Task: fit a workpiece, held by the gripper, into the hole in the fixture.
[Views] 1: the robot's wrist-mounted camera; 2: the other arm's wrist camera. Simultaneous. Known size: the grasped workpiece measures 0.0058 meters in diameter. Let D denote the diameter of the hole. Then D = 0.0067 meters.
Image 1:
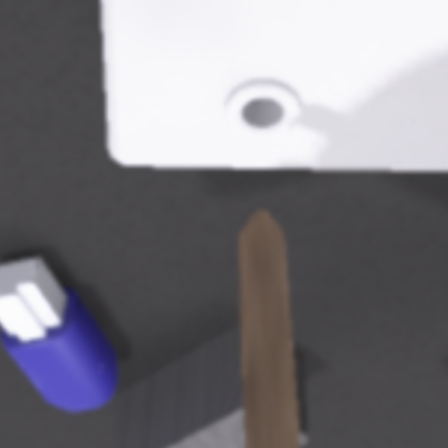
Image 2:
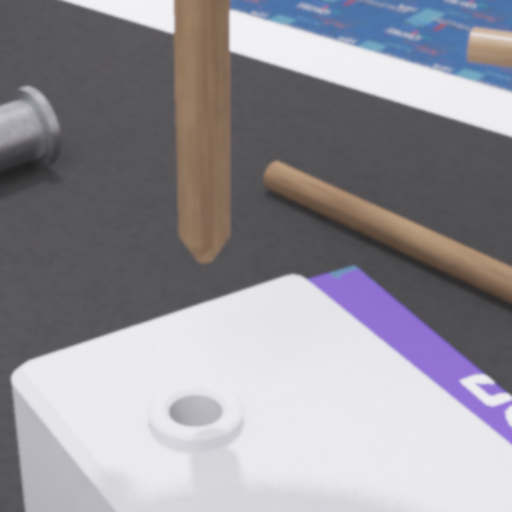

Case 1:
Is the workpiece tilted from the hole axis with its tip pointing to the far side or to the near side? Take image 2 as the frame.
Far side

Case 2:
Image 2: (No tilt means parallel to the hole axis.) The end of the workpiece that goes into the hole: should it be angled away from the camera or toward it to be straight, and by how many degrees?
Toward the camera, 3°

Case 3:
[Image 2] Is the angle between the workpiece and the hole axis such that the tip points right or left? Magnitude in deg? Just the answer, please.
0°

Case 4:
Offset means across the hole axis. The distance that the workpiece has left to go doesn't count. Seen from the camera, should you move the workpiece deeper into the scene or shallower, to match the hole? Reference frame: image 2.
Shallower

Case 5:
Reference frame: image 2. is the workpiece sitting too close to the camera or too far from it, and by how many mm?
too far from the camera, 1 mm

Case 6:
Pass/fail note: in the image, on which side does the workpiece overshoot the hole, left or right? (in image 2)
Right

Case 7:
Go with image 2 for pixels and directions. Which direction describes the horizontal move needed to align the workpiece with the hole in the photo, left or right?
Left

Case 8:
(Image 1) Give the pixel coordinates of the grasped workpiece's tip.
(260,215)

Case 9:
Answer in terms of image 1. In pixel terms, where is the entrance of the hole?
(262,115)

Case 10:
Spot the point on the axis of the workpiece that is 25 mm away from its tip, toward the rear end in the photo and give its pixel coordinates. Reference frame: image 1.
(269,402)

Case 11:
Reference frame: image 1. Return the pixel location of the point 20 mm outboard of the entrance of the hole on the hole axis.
(263,222)

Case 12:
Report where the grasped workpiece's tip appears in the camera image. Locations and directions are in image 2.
(204,258)

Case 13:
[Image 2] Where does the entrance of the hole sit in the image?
(195,407)

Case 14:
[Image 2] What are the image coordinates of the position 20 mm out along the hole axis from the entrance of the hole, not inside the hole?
(193,267)

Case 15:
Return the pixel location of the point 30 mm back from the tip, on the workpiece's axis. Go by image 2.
(201,14)

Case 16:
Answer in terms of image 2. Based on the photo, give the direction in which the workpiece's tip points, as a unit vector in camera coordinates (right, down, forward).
[0.01, 0.81, 0.59]

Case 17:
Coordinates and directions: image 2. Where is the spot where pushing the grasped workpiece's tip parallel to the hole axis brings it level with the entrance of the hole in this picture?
(206,400)

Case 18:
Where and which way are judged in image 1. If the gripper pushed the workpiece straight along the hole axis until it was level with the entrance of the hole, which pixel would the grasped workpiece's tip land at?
(260,106)

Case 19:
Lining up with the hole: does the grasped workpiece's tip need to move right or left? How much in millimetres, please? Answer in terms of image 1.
0 mm

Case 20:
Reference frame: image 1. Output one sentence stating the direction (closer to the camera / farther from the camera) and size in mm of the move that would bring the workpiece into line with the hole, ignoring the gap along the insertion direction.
Move it 2 mm farther from the camera.

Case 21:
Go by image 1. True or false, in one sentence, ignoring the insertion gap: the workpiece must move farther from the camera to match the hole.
True, it must move farther from the camera.
